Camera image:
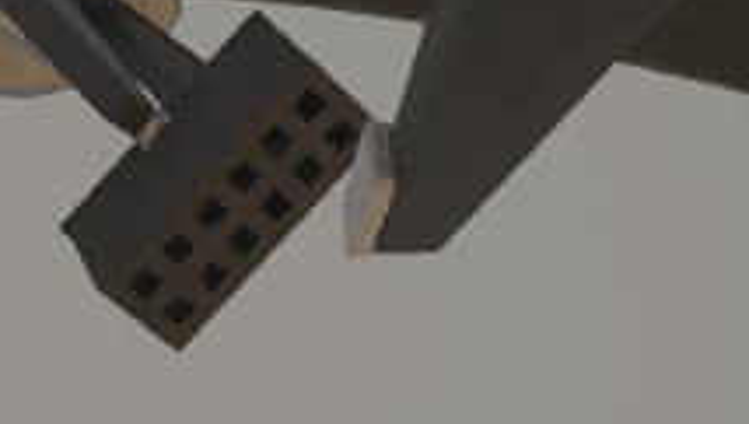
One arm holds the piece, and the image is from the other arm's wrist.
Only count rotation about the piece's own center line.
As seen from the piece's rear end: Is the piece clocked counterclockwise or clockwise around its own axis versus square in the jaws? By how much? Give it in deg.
Counterclockwise, 5 degrees
